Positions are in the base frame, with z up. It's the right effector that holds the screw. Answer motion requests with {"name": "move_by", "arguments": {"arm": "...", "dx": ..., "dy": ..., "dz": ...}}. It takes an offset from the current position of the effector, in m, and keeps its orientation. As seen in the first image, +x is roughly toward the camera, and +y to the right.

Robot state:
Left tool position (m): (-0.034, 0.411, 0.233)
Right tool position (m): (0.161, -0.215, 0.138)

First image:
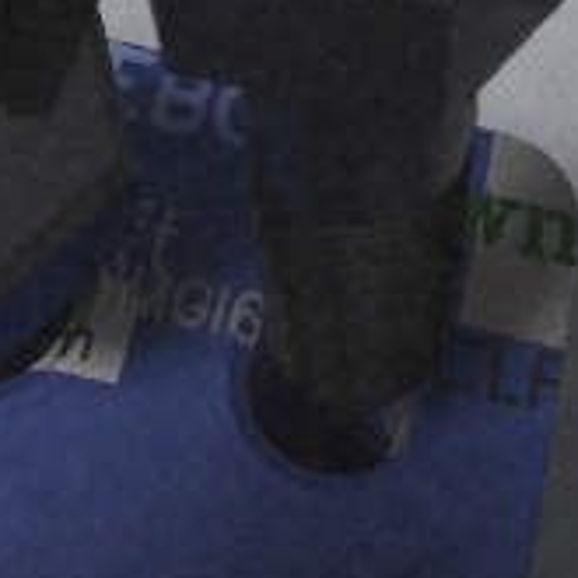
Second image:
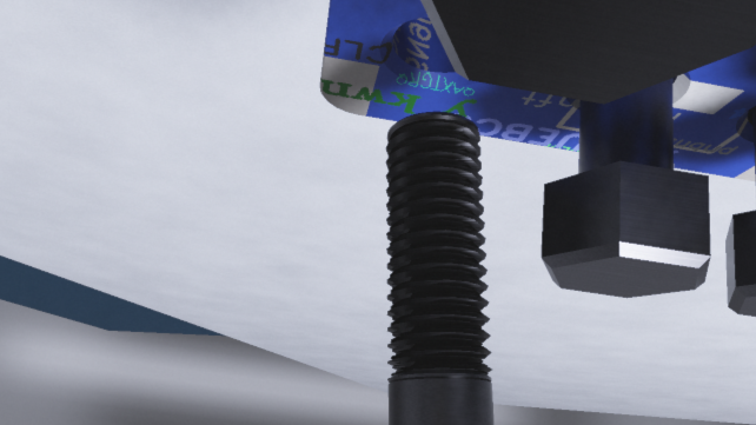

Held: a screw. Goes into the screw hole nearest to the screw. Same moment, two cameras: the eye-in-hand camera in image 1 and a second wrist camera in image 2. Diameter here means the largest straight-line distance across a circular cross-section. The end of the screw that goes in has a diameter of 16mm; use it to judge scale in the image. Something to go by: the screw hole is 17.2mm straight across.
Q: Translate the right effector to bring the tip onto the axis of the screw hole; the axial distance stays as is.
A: {"name": "move_by", "arguments": {"arm": "right", "dx": 0.000, "dy": 0.000, "dz": 0.000}}
